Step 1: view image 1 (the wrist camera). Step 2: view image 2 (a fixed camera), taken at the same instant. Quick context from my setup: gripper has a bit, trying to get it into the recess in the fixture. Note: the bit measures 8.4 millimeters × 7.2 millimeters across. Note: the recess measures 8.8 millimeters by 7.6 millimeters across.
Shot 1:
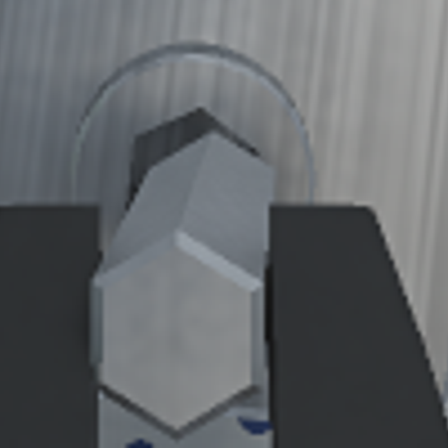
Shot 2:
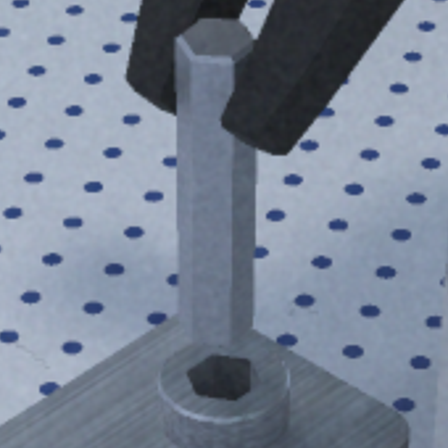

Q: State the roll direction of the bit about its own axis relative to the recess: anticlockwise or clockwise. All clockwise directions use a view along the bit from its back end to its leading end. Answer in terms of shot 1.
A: anticlockwise
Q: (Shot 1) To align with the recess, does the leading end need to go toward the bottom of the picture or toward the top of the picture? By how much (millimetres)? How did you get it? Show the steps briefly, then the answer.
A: Leading end at [213, 205], recess at [192, 182]
Gap along the axis ≈ 6.4 mm
Pushed straight in, it lands at [211, 185]
Its miss has a component of 3.1 px toward the bottom of the picture
Scale that way ≈ 17.28 px/mm
Offset = 3.1 / 17.28 = 0.2 mm
So: up, 0.2 mm
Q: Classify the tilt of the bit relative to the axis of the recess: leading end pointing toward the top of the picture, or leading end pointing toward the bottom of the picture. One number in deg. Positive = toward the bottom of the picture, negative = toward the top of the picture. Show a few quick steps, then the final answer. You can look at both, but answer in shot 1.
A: Leading end at [213, 205]
30 mm back along its center line: [186, 302]
If it were straight, that would be at [220, 336]
The difference has a component of 33.3 px toward the top of the picture
At about 23.45 px/mm, that's 33.3 / 23.45 = 1.4 mm
Its back end leans asin(1.4 / 30) = 3° that way, so its leading end points toward the bottom of the picture
So: 3
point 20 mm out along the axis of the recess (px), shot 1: [193, 253]
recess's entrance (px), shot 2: [223, 377]
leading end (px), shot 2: [215, 326]
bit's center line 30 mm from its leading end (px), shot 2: [216, 101]
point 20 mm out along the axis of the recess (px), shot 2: [222, 228]
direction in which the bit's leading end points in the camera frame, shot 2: [0.03, 0.65, 0.76]
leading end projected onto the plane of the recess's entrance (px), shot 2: [216, 372]
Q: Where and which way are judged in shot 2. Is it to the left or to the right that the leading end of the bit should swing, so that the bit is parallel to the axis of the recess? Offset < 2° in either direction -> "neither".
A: neither
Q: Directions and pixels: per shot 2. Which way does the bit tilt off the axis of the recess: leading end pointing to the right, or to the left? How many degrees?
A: left, 1°
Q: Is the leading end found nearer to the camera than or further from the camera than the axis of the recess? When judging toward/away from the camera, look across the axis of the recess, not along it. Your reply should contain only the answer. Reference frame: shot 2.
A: further
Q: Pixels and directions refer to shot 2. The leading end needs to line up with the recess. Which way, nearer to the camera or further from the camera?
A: nearer
